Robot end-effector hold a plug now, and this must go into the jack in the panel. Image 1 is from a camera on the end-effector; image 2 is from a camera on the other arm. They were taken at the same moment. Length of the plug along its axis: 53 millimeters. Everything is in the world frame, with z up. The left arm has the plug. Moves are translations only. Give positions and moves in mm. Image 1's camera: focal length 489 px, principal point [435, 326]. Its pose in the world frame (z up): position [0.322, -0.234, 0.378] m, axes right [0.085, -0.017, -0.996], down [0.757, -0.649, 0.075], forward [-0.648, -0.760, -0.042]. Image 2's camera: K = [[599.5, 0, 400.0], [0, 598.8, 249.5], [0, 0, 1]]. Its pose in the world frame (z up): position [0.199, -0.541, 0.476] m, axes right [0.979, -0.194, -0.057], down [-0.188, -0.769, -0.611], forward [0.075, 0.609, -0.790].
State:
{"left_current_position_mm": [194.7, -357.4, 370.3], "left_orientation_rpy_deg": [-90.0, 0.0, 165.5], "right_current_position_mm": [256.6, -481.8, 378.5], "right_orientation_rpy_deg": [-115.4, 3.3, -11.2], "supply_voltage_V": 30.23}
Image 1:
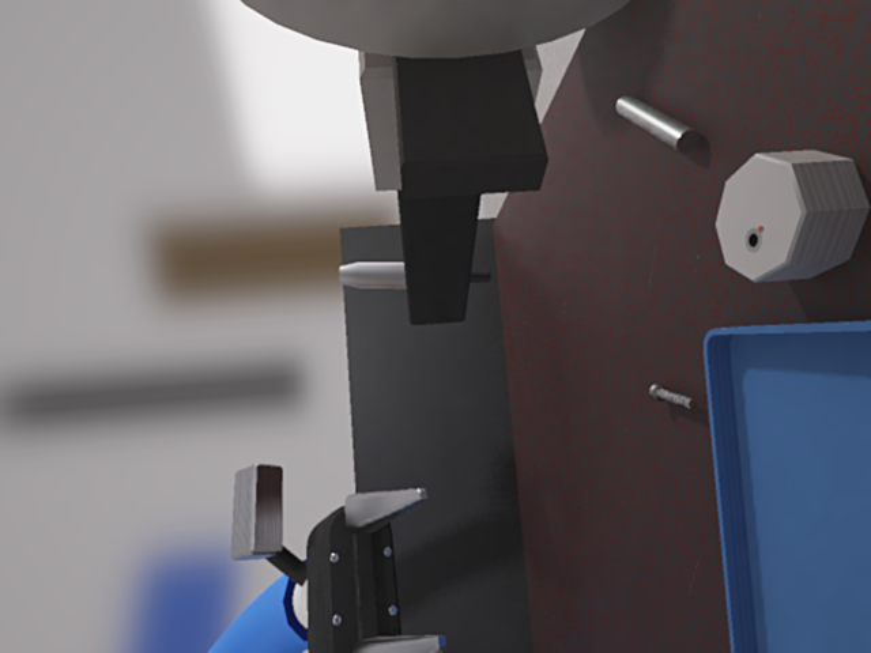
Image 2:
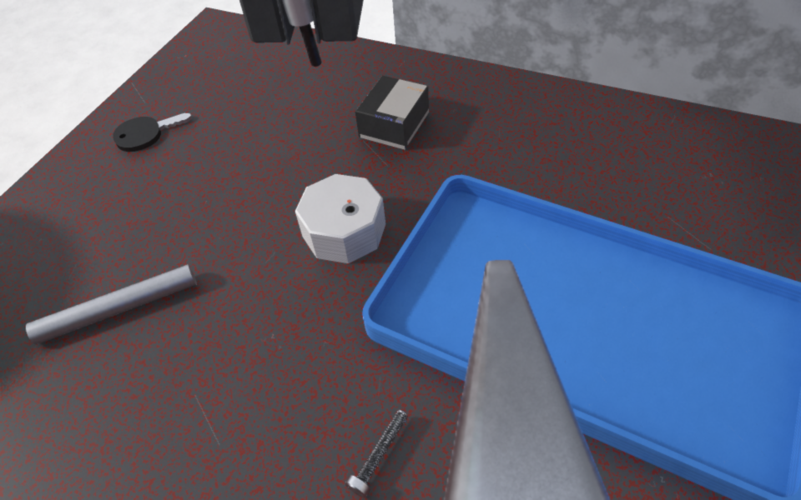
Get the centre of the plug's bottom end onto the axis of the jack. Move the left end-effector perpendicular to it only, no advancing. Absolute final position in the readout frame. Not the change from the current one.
[197.0, -346.9, 370.3]
